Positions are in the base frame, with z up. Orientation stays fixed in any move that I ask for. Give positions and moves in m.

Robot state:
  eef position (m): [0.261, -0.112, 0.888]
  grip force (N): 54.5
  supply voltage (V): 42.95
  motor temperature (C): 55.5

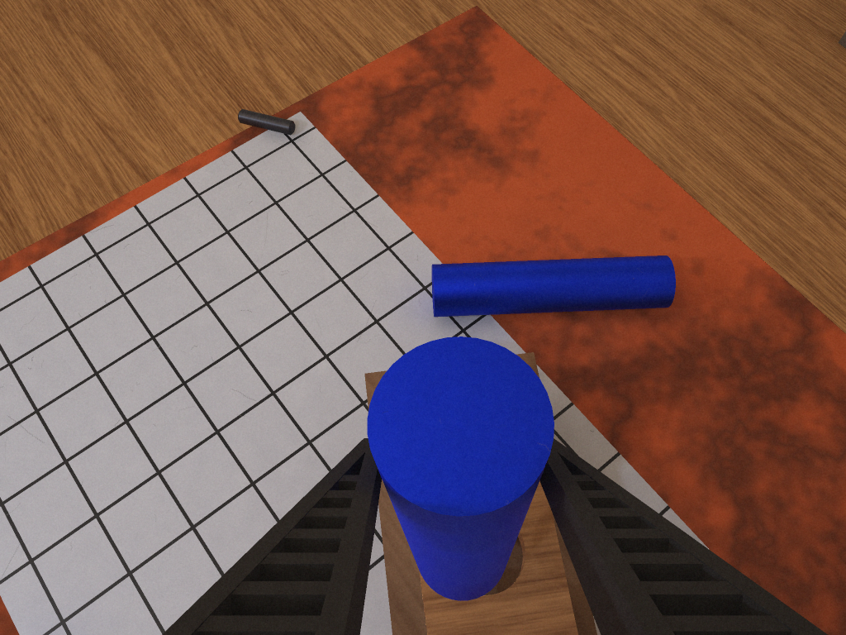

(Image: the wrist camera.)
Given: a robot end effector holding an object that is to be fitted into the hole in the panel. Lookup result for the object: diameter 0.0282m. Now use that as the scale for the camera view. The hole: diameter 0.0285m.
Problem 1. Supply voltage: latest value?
42.95 V
